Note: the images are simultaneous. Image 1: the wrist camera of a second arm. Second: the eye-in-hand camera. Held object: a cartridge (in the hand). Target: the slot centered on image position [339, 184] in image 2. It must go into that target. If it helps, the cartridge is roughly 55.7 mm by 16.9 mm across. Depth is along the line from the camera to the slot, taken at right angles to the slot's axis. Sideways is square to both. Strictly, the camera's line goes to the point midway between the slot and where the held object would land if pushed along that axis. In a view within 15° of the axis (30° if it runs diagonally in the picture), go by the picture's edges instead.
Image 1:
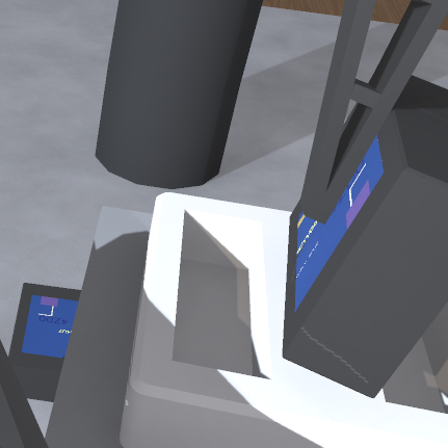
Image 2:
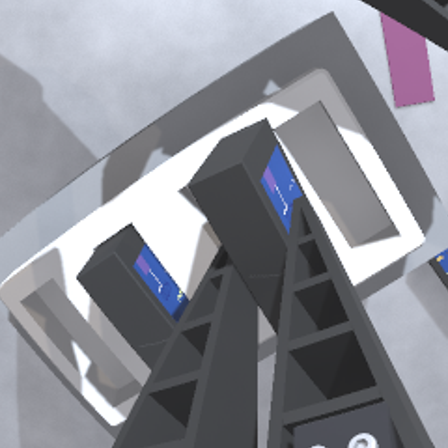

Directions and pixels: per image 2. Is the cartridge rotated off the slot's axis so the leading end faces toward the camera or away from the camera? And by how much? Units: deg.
4° toward

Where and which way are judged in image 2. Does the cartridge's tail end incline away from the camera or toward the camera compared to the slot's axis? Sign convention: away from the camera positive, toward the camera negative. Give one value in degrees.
4

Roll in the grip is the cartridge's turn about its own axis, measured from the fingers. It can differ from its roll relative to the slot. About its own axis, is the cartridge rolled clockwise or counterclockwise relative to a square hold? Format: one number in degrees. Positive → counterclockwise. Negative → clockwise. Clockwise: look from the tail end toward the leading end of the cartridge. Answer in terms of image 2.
0

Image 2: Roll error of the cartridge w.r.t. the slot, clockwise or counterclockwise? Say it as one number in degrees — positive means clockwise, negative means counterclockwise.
6

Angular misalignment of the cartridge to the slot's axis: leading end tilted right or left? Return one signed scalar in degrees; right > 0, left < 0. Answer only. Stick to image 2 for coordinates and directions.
13

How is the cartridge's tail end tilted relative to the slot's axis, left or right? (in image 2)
left
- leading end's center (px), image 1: (324, 296)
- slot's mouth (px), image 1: (222, 282)
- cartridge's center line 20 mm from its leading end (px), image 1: (376, 217)
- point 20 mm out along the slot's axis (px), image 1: (241, 204)
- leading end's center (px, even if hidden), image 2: (282, 200)
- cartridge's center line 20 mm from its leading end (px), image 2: (273, 227)
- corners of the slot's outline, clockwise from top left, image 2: (272, 129), (320, 99), (401, 235), (357, 262)
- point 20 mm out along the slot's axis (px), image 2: (349, 199)
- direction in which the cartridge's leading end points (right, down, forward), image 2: [0.03, -0.44, 0.90]
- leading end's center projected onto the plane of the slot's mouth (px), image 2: (281, 195)
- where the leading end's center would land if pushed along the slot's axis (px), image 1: (316, 320)
